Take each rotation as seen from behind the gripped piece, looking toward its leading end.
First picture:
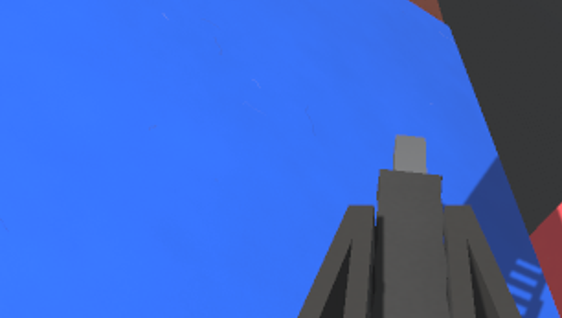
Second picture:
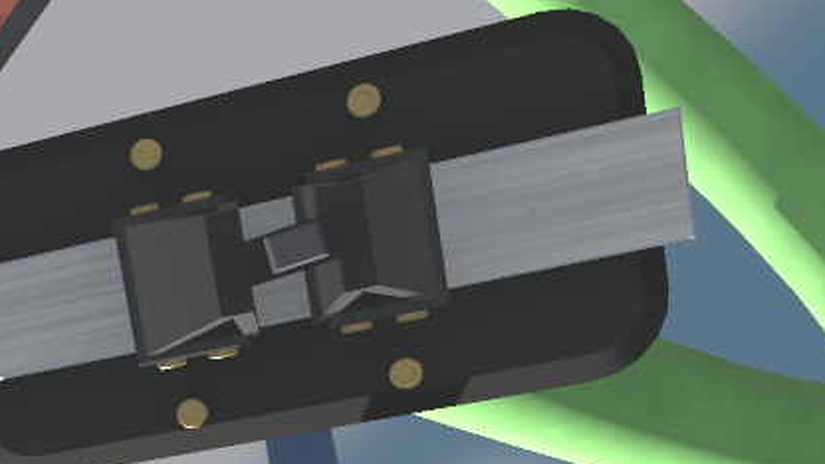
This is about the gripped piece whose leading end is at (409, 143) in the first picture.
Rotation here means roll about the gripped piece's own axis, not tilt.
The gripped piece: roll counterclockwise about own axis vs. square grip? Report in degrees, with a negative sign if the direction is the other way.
-7
